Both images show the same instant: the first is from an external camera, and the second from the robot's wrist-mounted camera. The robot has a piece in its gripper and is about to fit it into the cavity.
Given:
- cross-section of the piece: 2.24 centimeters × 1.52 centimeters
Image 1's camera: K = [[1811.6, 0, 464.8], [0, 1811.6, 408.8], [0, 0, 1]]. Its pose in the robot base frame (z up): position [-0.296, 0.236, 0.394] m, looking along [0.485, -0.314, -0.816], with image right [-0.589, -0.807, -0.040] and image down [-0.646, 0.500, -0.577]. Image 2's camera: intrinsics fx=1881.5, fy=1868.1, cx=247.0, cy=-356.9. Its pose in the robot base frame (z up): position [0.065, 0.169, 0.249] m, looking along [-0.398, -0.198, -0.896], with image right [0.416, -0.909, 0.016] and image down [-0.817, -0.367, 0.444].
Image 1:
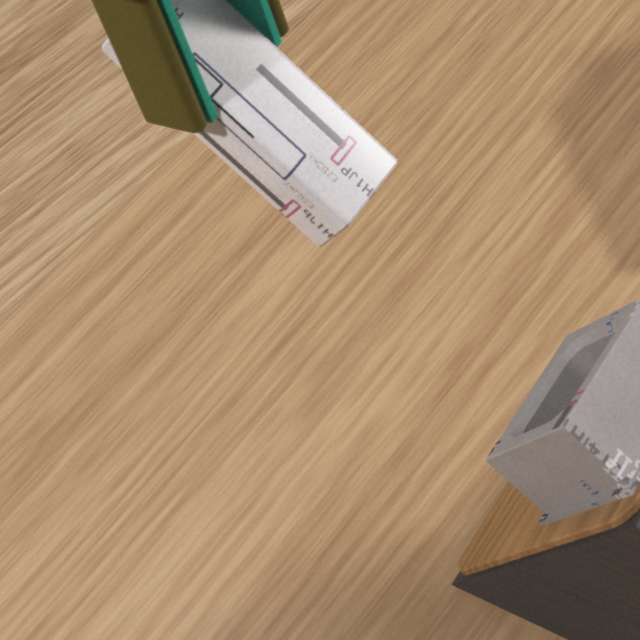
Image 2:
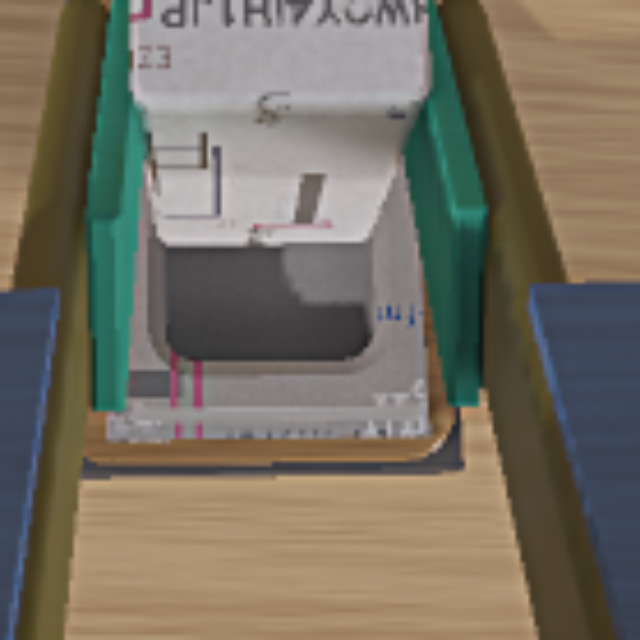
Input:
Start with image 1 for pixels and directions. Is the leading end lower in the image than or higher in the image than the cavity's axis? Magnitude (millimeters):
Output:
lower, 2.6 mm

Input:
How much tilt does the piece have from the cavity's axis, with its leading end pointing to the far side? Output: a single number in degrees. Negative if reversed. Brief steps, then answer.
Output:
If it were straight, the piece would be seen about 83° from end-on
It's seen about 83° from end-on
Its tail end leans 83 - 83 = 0°
Answer: 0

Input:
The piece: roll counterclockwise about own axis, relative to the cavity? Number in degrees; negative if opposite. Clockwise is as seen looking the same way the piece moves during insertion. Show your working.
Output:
Across its leading end, its midline runs from [334, 237] to [384, 173]
Matched to the cavity, that would run from [334, 237] to [384, 173]
So it's rolled about 0°
Answer: 0
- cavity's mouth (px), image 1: [564, 377]
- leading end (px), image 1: [359, 204]
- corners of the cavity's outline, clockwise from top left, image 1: [568, 345], [618, 321], [560, 412], [511, 433]
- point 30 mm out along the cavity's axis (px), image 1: [469, 290]
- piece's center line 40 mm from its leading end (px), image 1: [222, 78]
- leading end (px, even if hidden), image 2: [263, 170]
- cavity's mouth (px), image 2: [268, 276]
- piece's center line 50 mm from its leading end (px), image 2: [275, 47]
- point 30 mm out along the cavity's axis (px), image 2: [273, 238]
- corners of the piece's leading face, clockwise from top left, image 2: [162, 105], [360, 103], [366, 237], [162, 239]
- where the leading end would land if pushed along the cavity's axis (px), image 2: [255, 260]
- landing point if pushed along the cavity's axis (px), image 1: [556, 385]

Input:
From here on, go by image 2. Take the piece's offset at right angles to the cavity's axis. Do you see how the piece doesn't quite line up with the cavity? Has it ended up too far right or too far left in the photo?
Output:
It's ended up too far left.

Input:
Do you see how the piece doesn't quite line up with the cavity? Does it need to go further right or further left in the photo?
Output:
It needs to go further right.
